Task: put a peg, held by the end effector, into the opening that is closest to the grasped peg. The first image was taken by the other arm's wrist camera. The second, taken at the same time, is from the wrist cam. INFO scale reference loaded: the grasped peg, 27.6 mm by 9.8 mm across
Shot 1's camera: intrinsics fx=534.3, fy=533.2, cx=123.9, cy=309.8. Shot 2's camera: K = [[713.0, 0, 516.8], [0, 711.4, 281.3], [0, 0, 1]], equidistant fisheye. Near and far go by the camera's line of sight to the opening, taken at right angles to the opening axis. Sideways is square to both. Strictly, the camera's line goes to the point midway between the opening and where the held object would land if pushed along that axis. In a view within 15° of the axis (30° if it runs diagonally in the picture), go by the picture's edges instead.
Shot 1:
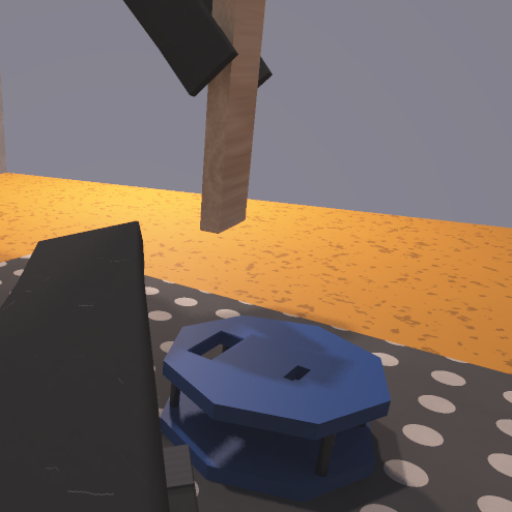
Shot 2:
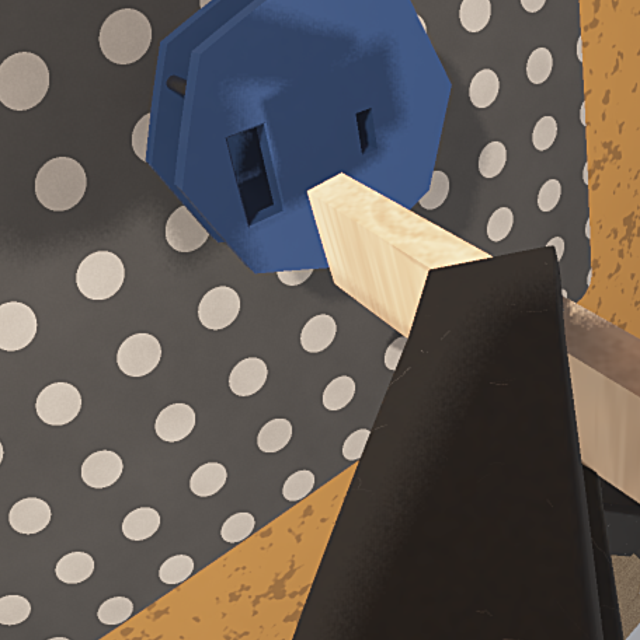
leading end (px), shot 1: x=223, y=225
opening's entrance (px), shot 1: x=216, y=344
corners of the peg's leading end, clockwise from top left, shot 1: x=201, y=230, x=227, y=218, x=243, y=221, x=218, y=233
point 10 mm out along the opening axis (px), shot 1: x=218, y=326
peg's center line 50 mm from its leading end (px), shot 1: x=231, y=113
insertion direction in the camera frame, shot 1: [-0.03, 0.92, 0.39]
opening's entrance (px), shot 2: x=256, y=176
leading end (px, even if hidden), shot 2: x=336, y=229
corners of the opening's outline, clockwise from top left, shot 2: x=227, y=138, x=264, y=124, x=284, y=211, x=249, y=226
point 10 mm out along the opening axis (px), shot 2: x=270, y=184
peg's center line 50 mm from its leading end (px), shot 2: x=473, y=318
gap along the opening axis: 58.9 mm
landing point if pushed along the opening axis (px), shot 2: x=238, y=169
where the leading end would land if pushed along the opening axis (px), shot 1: x=212, y=338
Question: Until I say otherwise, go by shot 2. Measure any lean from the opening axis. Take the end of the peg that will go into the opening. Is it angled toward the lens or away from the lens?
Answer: Toward the lens
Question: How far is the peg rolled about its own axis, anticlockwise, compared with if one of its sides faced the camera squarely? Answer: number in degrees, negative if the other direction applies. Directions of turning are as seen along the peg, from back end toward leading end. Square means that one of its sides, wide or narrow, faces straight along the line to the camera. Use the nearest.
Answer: -33.5
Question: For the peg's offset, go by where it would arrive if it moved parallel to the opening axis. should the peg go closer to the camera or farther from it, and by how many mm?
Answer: farther from the camera, 7.2 mm
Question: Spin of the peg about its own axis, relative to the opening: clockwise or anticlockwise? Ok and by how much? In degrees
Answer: anticlockwise, 4.9 deg
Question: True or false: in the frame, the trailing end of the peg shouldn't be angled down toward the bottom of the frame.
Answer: True
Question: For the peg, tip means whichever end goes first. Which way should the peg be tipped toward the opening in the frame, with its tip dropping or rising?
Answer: dropping
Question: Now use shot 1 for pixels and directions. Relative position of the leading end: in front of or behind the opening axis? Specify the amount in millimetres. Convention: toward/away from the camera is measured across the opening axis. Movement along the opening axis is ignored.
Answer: behind, 6.9 mm
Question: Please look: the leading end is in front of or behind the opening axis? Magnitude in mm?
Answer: behind, 6.9 mm
